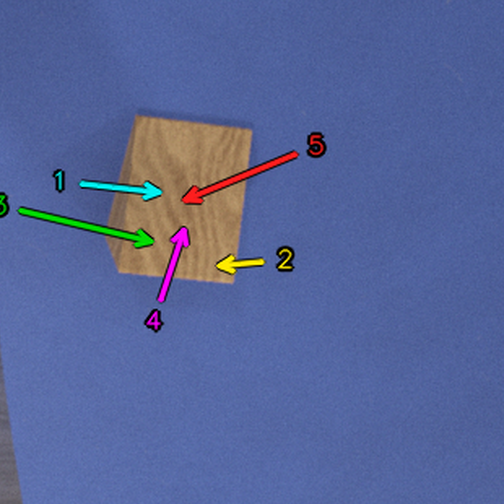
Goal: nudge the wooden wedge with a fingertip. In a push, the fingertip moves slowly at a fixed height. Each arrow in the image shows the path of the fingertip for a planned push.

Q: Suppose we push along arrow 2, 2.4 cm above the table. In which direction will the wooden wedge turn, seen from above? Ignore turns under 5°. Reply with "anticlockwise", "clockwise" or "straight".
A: clockwise
